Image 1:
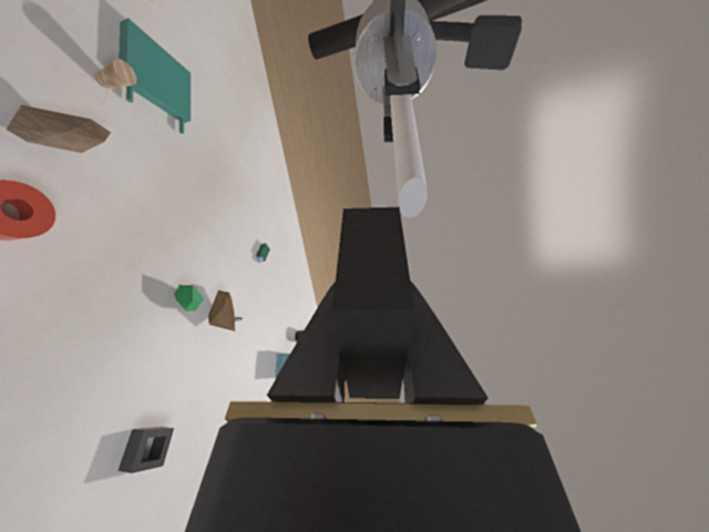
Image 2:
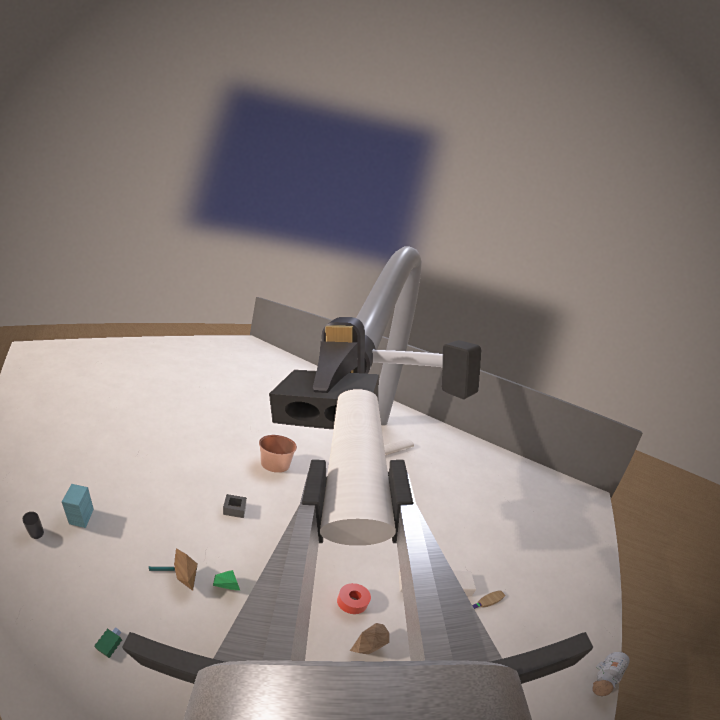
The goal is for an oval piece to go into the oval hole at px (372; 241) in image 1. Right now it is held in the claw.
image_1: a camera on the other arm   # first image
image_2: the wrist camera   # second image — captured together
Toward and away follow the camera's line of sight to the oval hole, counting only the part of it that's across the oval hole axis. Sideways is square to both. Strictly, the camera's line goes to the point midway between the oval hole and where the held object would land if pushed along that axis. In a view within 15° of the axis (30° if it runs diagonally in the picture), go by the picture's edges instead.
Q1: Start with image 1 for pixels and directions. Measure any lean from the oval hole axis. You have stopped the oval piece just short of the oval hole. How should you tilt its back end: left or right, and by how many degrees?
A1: Left, 2°
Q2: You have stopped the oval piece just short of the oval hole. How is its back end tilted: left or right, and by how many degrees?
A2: Right, 2°
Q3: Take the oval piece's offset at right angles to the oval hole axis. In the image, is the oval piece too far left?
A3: No
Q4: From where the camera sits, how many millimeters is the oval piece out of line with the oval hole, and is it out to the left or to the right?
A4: 20.8 mm, to the right
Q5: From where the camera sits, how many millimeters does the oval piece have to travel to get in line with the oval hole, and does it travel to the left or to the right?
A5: 20.8 mm, to the left
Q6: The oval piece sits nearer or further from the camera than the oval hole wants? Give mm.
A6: Nearer, 10.5 mm.
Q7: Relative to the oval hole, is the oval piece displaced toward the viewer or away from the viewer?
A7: Toward the viewer
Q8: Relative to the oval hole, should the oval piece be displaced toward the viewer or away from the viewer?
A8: Away from the viewer
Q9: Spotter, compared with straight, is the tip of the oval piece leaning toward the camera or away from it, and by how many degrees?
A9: Away from the camera, 9°
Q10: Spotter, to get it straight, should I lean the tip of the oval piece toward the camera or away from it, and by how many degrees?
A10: Toward the camera, 9°
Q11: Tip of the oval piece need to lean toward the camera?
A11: Yes
